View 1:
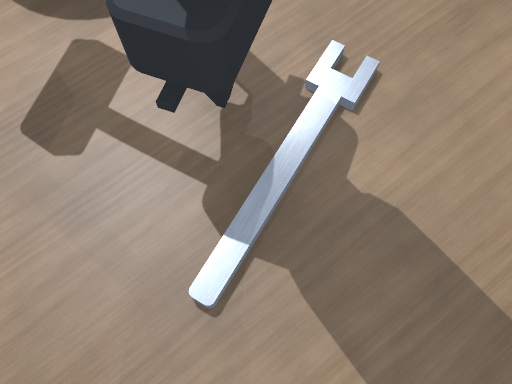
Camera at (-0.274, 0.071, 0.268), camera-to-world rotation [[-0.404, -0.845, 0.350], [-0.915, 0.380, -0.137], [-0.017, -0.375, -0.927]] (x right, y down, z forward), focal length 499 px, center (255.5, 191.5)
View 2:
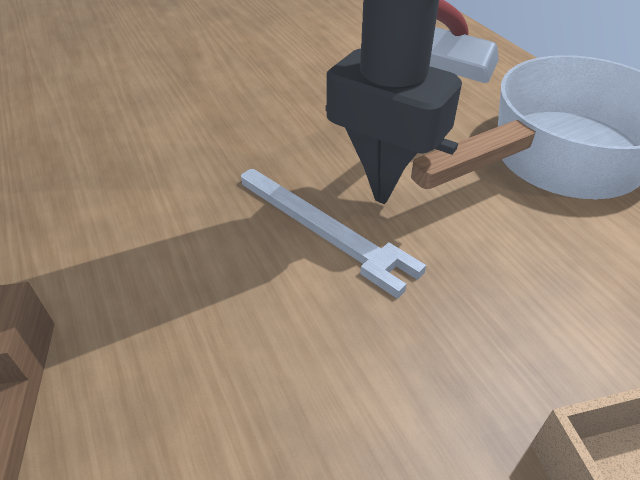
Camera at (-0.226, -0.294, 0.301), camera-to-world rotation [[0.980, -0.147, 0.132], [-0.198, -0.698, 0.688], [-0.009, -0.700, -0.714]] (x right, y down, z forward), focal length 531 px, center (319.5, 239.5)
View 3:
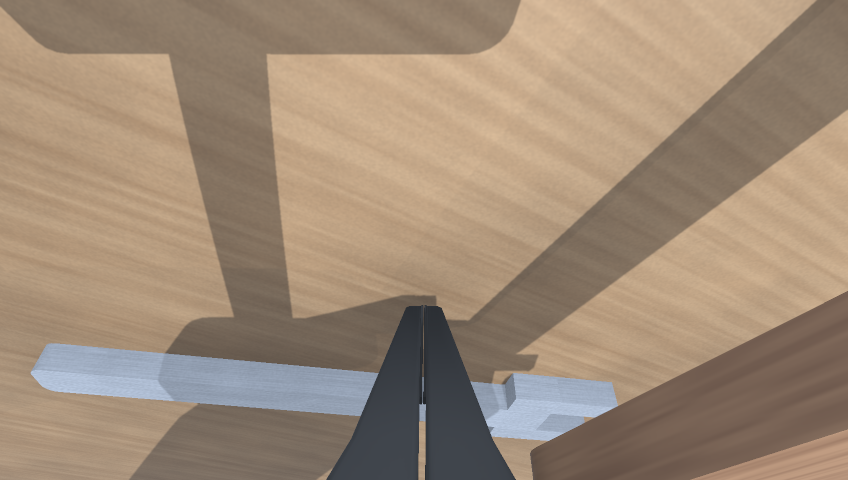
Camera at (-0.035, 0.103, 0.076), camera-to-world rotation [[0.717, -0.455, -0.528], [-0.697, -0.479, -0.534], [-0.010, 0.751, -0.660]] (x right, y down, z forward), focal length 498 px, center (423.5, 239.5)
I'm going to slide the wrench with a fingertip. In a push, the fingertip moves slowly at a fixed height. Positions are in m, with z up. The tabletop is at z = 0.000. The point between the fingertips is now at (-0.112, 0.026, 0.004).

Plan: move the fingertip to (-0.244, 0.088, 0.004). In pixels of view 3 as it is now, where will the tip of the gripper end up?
(8, 385)

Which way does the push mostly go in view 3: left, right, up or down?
left

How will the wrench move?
It slides, and turns counterclockwise by about 10° (seen from above).

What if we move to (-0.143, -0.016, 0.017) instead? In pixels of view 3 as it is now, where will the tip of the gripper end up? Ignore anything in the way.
(444, 435)
